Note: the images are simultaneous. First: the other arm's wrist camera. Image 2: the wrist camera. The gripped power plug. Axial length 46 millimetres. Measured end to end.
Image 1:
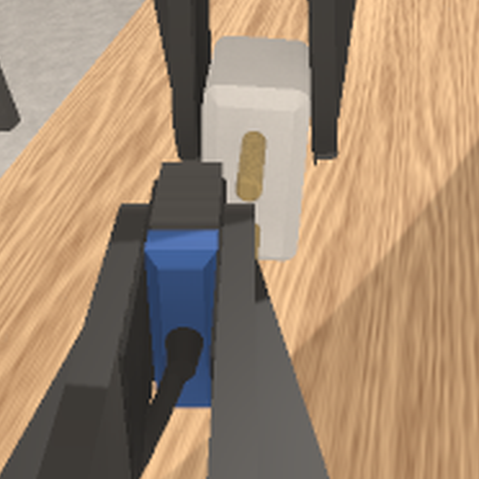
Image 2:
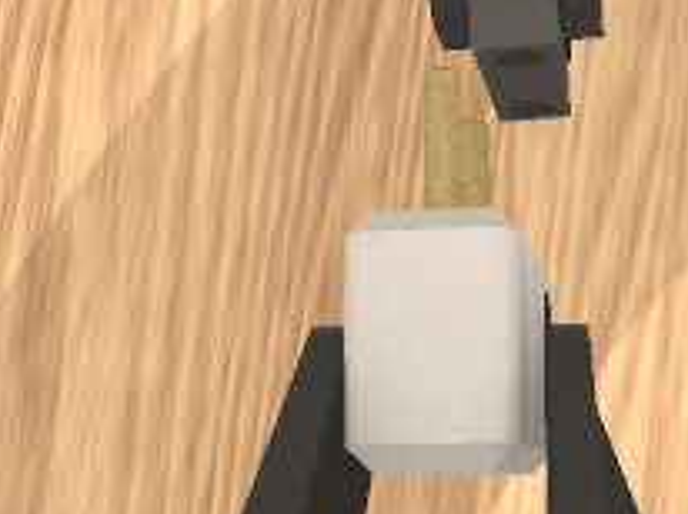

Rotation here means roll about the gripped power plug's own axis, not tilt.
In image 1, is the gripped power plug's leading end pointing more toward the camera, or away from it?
Toward
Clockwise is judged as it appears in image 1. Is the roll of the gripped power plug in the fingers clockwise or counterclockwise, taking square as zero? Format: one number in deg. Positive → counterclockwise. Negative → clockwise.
-7.1
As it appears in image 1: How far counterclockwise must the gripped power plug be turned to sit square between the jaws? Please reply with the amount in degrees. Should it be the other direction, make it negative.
+7.1
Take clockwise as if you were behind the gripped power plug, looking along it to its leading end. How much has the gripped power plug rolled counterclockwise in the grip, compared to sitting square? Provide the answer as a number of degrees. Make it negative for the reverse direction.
+7.1
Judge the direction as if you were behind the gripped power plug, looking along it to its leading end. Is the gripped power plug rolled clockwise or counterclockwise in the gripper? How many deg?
Counterclockwise, 7.1 deg
